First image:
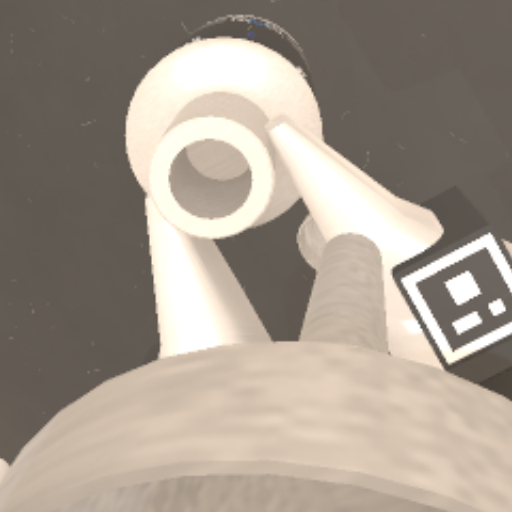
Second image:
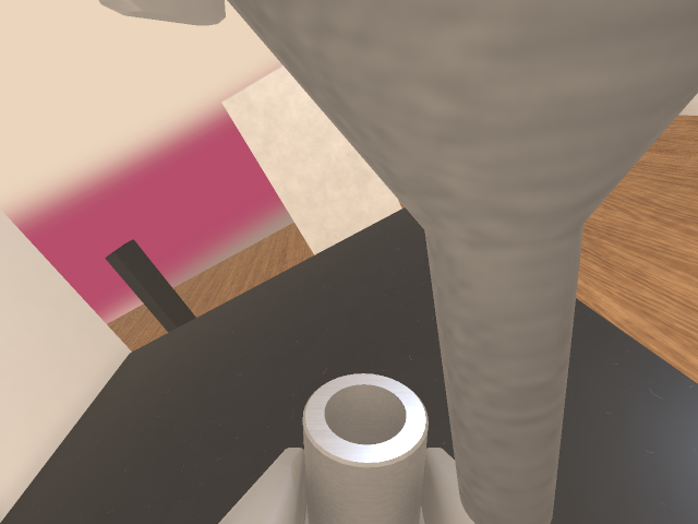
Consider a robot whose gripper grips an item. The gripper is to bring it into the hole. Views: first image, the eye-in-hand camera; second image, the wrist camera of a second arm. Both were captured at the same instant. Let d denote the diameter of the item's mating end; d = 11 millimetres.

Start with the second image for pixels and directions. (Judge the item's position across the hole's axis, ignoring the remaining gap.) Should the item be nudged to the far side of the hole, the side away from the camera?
Yes

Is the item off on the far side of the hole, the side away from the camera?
No

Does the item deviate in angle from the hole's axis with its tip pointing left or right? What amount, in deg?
9 deg right

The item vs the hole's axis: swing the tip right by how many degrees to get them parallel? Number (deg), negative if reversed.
-9
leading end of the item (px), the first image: (351, 260)
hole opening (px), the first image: (210, 179)
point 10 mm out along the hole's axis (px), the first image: (203, 200)
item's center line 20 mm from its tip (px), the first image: (344, 338)
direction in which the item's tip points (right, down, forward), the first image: [0.14, -0.26, 0.96]
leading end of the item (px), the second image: (504, 495)
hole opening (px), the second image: (365, 411)
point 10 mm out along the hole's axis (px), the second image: (366, 357)
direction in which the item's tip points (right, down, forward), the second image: [0.16, 0.93, 0.34]
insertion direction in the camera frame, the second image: [0.00, 0.94, 0.35]
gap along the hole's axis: 6.8 mm
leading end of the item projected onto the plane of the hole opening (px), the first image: (347, 242)

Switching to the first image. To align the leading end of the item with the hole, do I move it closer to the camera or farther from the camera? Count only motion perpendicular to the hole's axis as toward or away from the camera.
closer

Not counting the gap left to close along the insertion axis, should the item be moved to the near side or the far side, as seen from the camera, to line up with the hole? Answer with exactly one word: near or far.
near
